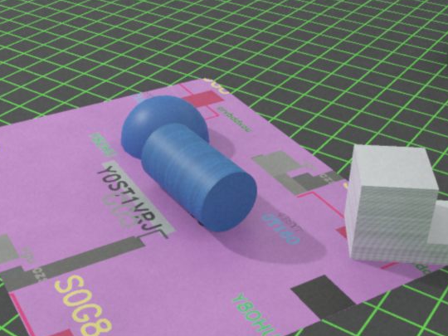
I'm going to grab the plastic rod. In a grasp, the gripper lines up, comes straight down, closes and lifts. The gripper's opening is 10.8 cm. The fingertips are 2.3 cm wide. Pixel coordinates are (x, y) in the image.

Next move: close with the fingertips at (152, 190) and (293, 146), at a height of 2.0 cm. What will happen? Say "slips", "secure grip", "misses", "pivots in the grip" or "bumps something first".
secure grip
